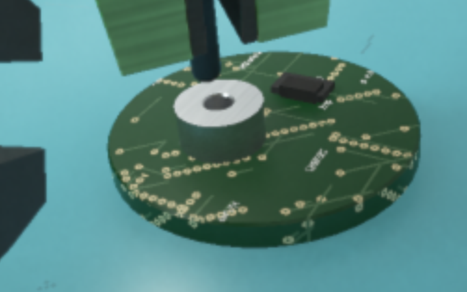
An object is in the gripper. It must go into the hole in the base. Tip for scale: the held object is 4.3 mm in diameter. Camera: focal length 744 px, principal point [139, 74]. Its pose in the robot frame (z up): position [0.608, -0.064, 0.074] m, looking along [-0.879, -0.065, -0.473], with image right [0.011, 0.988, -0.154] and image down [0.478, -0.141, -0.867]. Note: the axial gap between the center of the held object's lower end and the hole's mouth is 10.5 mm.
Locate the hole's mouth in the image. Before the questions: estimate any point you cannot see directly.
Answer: [218, 101]
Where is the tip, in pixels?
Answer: [207, 79]
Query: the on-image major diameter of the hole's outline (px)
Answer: 30
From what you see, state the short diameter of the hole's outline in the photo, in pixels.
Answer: 15
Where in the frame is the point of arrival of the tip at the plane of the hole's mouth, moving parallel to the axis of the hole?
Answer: [215, 141]
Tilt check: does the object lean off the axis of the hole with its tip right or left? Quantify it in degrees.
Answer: 0°
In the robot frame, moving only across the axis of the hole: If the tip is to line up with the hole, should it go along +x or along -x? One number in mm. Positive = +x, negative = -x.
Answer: -10.9
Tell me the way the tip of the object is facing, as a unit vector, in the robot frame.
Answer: [-0.16, 0.00, -0.99]
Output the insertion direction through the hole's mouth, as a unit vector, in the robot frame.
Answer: [0.00, 0.00, -1.00]
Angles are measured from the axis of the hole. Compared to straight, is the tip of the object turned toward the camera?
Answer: No
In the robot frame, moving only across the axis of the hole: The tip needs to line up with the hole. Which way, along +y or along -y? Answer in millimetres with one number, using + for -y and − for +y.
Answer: -1.6
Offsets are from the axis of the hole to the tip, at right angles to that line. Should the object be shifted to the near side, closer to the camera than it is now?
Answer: No
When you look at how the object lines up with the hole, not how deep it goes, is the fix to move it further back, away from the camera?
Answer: Yes
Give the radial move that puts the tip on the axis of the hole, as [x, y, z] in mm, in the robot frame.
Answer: [-10.9, 1.6, 0.0]
